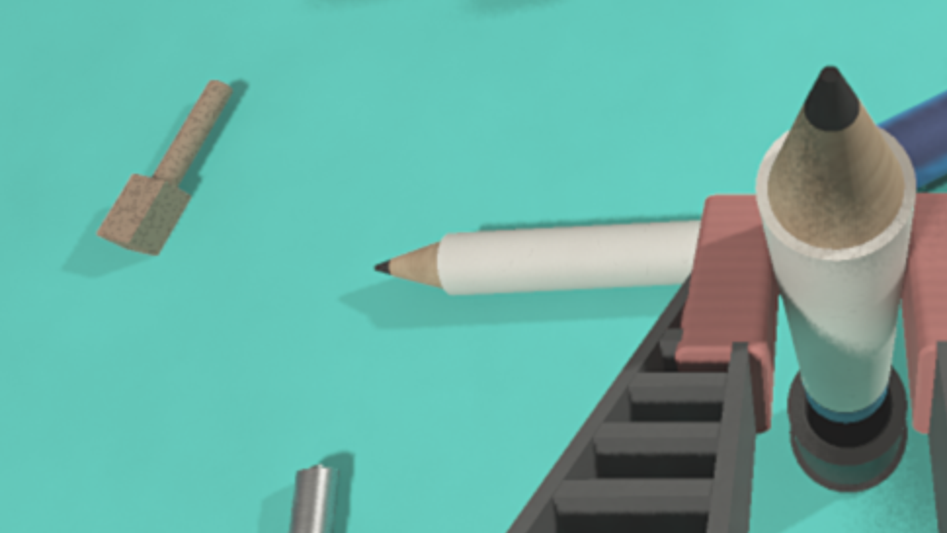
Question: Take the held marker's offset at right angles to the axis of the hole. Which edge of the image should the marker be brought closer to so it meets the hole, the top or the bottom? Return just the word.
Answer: bottom
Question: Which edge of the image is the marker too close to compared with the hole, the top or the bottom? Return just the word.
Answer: top
